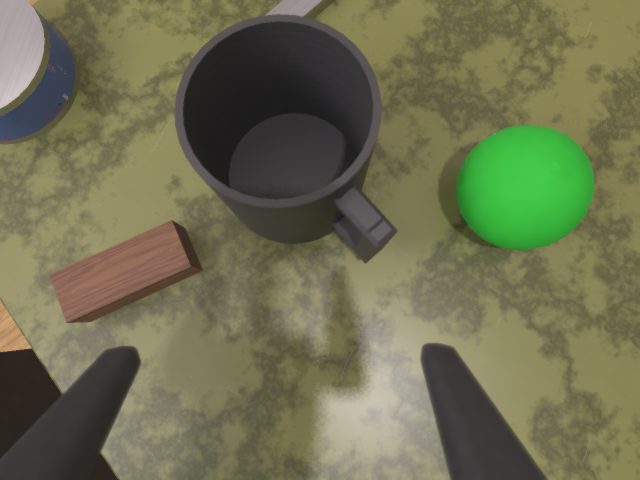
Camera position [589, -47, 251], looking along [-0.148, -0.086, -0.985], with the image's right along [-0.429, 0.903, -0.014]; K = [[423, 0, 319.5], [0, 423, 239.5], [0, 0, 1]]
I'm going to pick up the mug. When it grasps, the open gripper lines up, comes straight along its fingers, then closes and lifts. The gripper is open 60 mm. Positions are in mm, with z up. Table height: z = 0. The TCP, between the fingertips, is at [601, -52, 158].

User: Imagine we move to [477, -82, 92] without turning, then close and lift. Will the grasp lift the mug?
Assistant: No
